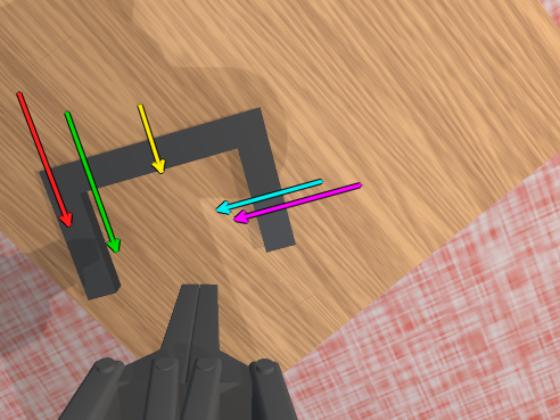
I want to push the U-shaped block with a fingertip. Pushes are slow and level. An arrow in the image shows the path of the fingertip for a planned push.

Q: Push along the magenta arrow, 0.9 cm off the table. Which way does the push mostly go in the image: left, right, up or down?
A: left

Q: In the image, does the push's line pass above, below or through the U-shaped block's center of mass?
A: Below it

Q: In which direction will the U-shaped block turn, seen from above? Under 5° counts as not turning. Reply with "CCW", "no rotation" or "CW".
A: CW
